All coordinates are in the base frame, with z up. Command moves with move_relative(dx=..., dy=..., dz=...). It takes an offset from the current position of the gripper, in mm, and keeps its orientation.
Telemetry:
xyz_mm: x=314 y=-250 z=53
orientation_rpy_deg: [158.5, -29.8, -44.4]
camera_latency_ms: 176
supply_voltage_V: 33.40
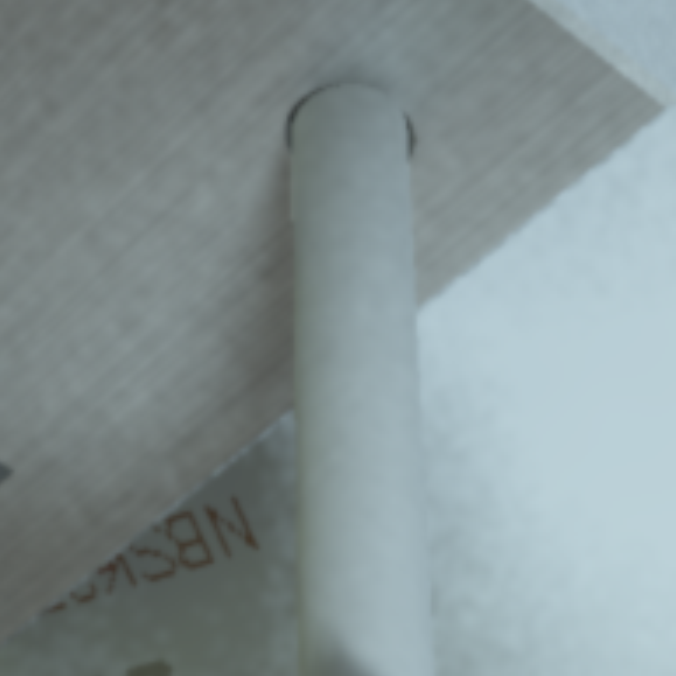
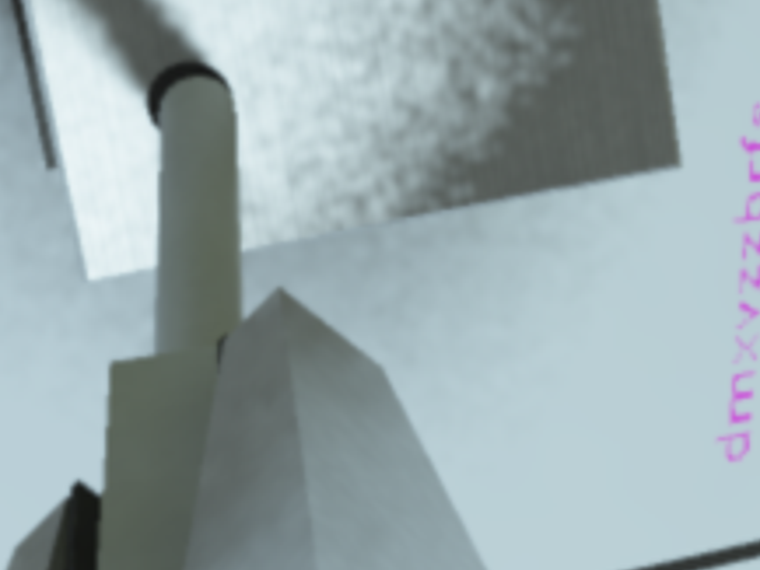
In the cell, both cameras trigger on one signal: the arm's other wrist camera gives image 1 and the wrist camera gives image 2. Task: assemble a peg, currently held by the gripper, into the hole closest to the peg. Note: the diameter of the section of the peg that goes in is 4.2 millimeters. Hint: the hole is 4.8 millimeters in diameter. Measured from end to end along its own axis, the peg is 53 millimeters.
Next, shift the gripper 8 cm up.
move_relative(dx=0, dy=0, dz=80)
